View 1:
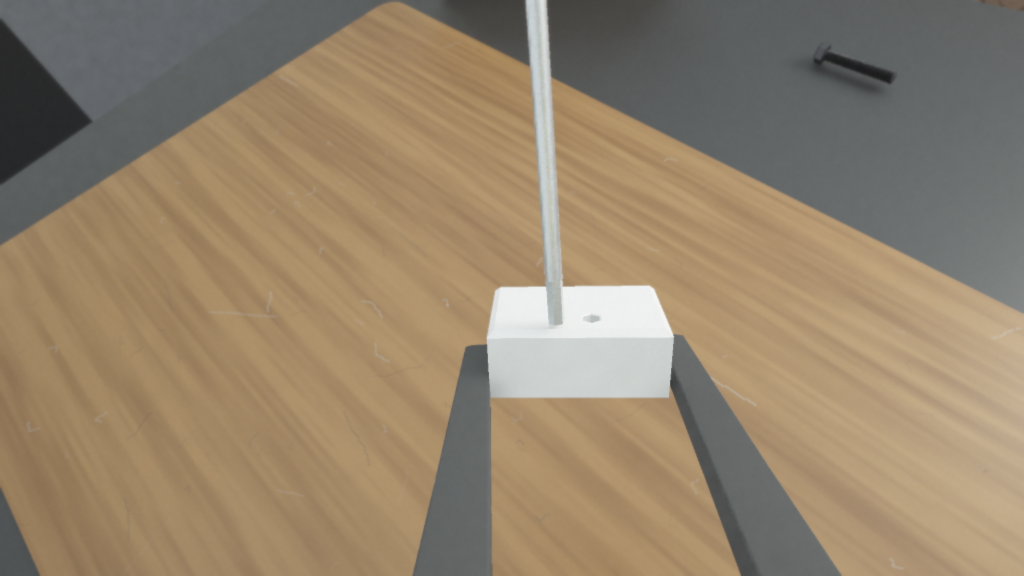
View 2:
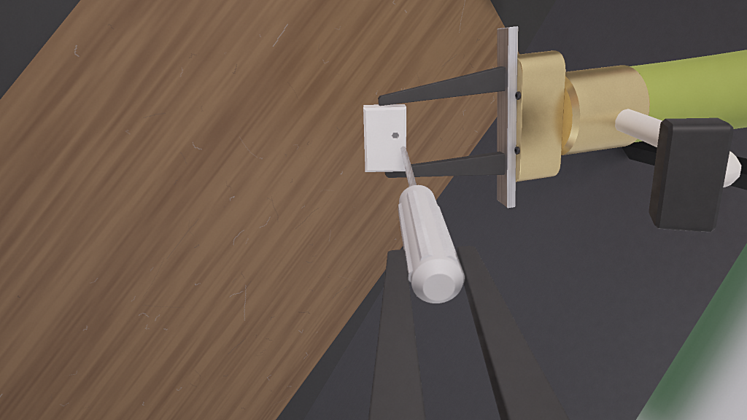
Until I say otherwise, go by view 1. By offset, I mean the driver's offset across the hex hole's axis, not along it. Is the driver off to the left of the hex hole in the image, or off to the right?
It's off to the left.
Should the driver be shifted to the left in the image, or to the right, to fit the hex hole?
It should be shifted to the right.
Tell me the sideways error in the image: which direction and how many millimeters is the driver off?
Left, 7 mm
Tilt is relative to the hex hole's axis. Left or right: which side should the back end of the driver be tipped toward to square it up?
Right
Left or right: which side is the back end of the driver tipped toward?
Left
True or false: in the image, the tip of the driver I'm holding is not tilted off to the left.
True
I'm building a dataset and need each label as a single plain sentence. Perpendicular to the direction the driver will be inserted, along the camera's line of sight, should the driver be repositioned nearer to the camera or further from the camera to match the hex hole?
It should be repositioned further from the camera.
